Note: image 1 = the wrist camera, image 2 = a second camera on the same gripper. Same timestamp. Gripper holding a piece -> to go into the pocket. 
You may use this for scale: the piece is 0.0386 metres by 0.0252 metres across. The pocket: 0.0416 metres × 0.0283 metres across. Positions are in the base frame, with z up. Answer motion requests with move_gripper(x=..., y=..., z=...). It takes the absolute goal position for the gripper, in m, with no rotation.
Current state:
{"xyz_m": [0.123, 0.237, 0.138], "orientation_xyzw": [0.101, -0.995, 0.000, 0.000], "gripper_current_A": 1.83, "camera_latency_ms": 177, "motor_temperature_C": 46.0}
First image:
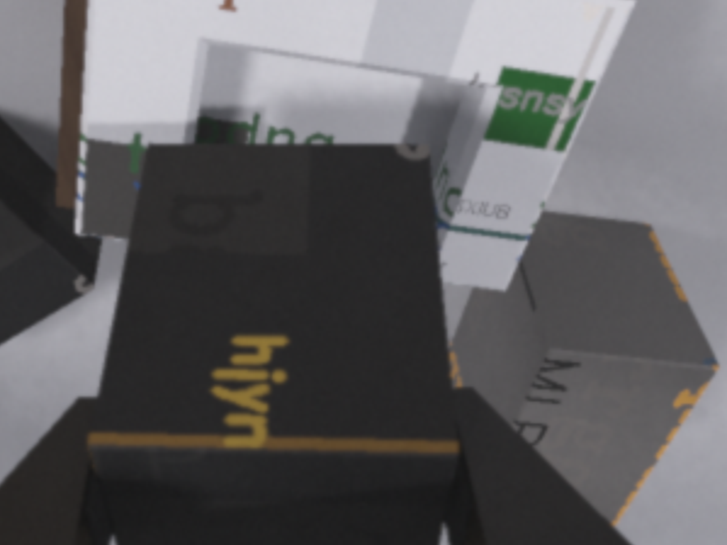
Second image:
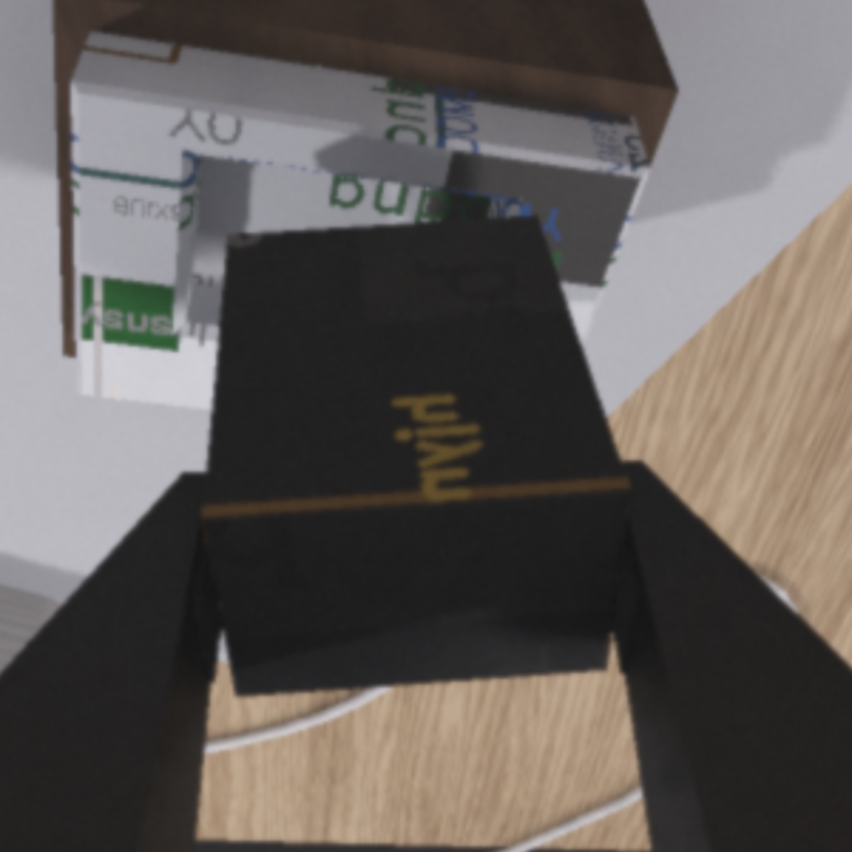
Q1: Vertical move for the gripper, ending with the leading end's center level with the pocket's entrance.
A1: move_gripper(x=0.123, y=0.237, z=0.126)
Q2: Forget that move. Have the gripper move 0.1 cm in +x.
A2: move_gripper(x=0.124, y=0.237, z=0.138)
